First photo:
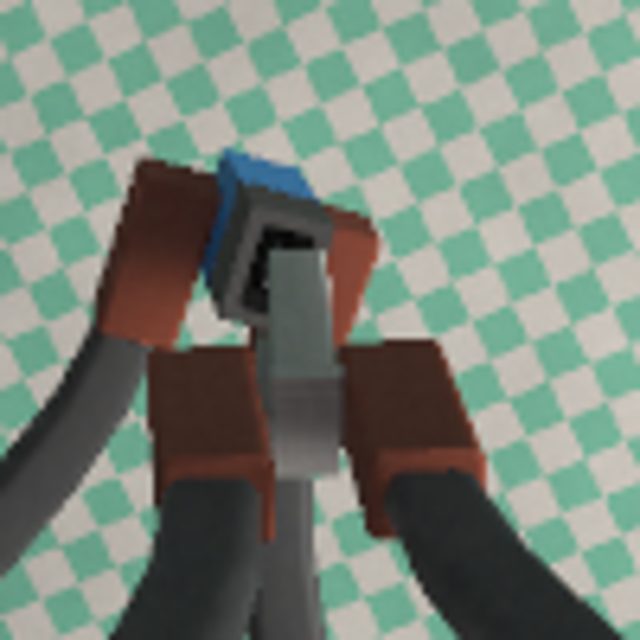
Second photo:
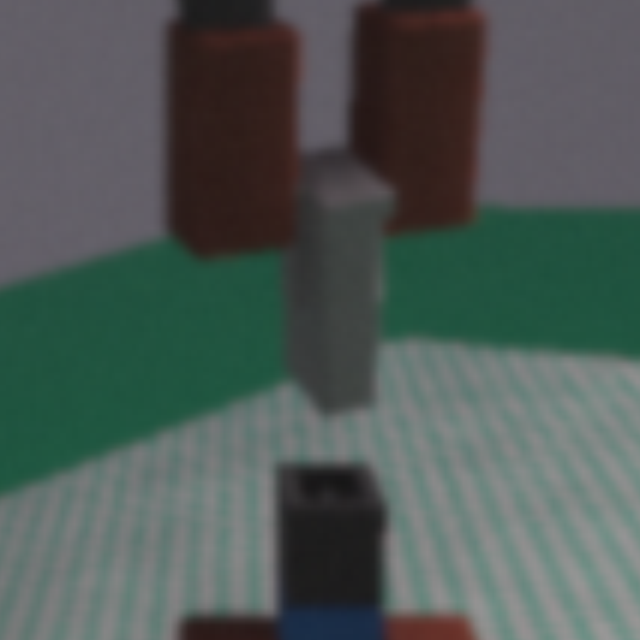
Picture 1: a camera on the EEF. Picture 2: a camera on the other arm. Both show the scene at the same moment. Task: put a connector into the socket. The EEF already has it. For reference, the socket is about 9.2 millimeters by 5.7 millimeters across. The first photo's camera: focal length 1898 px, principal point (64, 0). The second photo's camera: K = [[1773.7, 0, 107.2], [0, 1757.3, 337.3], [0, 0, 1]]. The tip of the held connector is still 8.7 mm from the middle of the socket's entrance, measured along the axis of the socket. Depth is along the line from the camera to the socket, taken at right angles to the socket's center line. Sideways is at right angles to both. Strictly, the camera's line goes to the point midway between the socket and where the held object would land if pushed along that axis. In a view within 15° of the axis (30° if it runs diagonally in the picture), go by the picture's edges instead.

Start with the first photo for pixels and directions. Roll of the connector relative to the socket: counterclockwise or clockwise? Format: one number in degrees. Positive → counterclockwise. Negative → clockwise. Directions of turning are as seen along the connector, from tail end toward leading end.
18.2
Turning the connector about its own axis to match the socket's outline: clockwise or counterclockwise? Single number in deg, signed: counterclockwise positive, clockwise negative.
-18.2
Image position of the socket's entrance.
(277, 272)
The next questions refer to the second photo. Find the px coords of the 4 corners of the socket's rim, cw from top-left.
(293, 467), (355, 466), (367, 499), (303, 500)
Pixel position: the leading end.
(330, 388)
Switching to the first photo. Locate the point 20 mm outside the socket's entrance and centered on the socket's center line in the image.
(312, 339)
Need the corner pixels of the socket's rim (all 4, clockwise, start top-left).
(263, 223), (317, 237), (291, 321), (237, 307)
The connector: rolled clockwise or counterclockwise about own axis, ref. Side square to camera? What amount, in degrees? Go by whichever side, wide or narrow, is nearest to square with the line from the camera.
Clockwise, 4.0°
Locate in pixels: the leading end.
(296, 286)
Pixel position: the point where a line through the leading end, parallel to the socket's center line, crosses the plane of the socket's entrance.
(281, 259)
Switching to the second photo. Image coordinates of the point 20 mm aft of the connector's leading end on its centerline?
(334, 193)
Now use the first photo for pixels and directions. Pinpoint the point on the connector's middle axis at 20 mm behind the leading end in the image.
(305, 415)
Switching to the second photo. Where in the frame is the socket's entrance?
(329, 483)
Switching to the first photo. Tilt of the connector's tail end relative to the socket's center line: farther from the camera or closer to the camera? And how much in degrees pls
Farther, 11.3°
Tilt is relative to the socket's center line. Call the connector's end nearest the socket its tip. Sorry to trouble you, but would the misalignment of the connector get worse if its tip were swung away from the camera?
No
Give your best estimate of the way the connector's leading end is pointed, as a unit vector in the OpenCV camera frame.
[0.07, -0.43, 0.90]
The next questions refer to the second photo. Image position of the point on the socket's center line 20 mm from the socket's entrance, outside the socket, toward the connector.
(334, 271)
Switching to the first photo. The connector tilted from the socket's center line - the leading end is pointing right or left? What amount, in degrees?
Right, 13.2°
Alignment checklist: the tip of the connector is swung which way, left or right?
right
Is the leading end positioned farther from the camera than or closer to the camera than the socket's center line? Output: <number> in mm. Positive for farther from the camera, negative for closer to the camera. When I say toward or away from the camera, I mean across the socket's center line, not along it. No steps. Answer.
-1
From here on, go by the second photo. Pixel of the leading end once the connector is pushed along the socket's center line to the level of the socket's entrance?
(328, 478)
